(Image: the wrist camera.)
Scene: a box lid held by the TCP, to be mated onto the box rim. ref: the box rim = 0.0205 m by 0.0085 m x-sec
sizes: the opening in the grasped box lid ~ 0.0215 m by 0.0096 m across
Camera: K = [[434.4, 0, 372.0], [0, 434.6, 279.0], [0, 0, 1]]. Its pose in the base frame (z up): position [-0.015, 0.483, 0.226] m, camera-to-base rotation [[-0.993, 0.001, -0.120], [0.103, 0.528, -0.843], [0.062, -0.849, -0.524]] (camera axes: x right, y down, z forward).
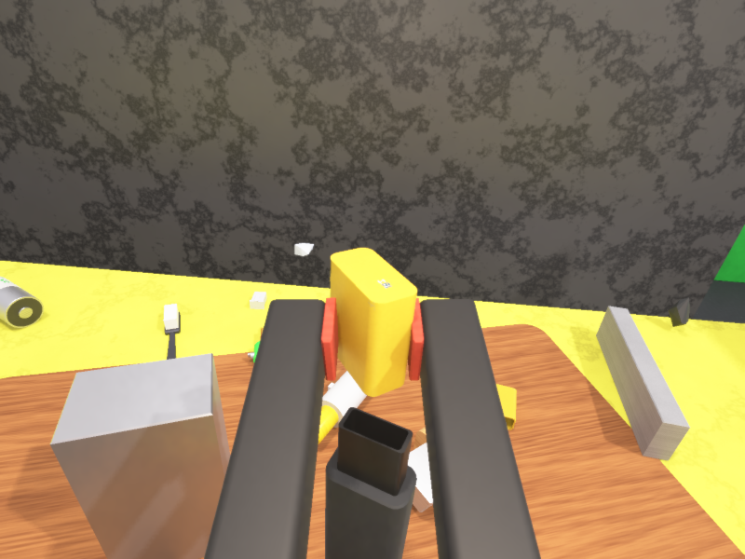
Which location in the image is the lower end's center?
(365, 362)
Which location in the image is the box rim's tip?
(375, 428)
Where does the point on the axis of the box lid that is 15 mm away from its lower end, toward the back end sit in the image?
(368, 316)
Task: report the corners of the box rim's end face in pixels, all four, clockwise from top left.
(350, 405), (414, 431), (403, 454), (336, 426)
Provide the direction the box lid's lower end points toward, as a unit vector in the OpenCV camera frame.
[-0.06, 0.85, 0.52]
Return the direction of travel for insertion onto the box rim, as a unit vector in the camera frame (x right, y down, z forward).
[-0.06, 0.85, 0.52]
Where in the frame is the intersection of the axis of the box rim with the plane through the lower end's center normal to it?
(381, 368)
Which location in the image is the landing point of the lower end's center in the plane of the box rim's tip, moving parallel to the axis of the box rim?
(360, 422)
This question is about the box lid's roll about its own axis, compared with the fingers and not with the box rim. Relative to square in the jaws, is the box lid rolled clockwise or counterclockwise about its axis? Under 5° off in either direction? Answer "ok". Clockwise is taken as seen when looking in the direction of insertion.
counterclockwise
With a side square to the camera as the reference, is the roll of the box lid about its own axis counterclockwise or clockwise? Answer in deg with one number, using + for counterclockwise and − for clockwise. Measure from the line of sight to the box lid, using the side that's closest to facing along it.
32.2
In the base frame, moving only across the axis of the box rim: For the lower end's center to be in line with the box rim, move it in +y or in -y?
+y
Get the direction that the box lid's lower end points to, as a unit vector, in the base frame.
[0.00, 0.00, -1.00]
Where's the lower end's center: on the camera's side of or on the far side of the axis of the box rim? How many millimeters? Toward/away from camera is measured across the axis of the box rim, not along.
1.8 mm to the far side
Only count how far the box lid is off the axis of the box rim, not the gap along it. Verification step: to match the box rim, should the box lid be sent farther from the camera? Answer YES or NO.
NO
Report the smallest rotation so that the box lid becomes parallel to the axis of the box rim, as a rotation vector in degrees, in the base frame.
[0, 0, 0]
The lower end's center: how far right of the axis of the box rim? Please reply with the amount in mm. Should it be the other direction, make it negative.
-4.4
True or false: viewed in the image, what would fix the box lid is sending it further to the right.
True
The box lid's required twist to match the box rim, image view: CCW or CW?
CCW
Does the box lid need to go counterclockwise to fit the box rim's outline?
Yes
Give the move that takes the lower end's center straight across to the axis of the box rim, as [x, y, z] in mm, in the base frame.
[-4.0, 2.4, 0.0]
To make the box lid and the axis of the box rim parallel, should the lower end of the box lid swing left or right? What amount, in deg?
0.0°
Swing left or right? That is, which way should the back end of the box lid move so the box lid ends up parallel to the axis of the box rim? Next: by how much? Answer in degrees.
0.0°
